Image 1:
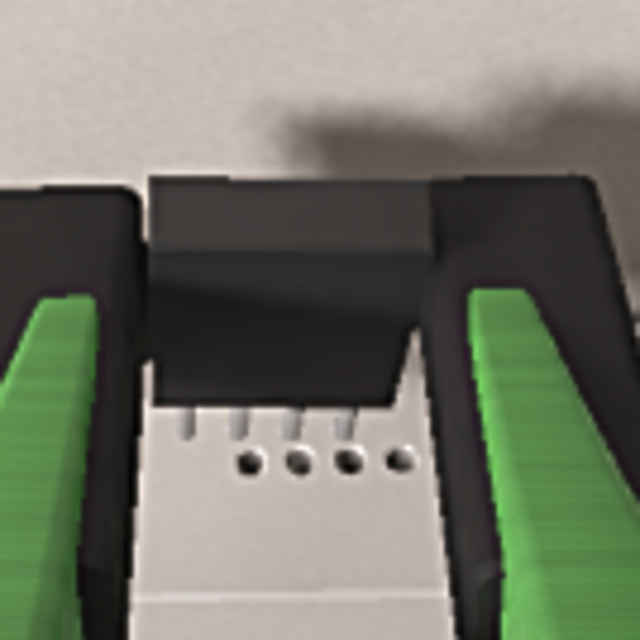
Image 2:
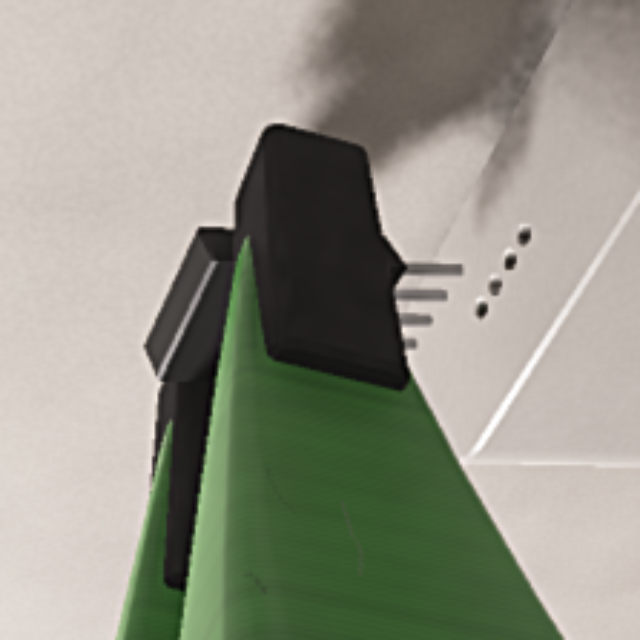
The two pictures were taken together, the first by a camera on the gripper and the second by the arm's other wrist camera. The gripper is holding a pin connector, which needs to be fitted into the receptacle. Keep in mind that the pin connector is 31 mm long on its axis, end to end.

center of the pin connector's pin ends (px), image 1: (264, 431)
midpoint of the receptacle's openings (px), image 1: (325, 460)
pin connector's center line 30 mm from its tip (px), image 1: (289, 218)
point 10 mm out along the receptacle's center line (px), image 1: (326, 384)
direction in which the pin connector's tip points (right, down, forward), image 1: [-0.02, 0.57, 0.82]
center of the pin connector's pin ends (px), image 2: (436, 308)
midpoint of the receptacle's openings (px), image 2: (502, 272)
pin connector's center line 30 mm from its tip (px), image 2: (183, 305)
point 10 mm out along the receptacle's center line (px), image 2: (420, 264)
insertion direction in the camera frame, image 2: [0.93, 0.12, 0.35]
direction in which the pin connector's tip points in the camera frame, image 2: [0.86, 0.09, 0.50]
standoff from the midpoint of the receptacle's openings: 7 mm
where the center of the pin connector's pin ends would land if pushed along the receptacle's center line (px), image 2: (491, 312)
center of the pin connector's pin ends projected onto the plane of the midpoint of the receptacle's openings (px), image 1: (266, 483)
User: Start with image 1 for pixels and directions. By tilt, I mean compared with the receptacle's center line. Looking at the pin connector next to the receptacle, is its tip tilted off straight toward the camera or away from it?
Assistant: Its tip is tilted off away from the camera.
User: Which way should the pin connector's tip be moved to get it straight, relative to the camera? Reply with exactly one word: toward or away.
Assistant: toward
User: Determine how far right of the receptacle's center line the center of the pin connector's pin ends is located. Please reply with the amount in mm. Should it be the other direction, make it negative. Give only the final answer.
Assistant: -4
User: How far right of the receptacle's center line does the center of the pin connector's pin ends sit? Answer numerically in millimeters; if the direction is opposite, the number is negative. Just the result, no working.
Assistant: -4
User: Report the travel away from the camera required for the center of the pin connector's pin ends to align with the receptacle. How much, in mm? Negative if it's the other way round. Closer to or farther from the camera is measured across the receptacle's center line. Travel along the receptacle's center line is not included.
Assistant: 2
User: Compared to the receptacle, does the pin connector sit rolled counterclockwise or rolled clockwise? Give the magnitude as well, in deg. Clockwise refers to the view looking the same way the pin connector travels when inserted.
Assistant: 0 deg
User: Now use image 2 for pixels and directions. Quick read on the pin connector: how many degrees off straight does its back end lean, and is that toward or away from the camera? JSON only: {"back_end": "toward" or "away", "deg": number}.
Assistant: {"back_end": "toward", "deg": 9}
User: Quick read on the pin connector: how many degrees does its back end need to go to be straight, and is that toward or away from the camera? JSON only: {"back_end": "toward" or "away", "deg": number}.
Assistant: {"back_end": "away", "deg": 9}
